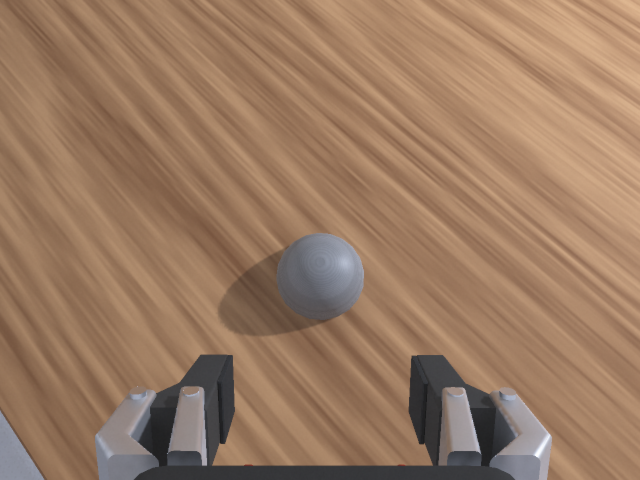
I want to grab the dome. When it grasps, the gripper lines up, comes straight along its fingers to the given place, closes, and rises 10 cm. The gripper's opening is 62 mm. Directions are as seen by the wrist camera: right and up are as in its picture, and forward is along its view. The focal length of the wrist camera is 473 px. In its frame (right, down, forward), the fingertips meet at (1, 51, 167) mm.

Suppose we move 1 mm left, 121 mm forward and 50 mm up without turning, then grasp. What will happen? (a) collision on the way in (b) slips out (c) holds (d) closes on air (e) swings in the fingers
b

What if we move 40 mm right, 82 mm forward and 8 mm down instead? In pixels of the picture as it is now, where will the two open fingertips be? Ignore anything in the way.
(337, 350) and (454, 351)

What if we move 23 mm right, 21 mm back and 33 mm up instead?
(295, 297) and (497, 298)

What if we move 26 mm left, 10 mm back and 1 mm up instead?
(150, 388) and (338, 389)

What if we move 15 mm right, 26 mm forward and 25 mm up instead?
(282, 302) and (434, 303)
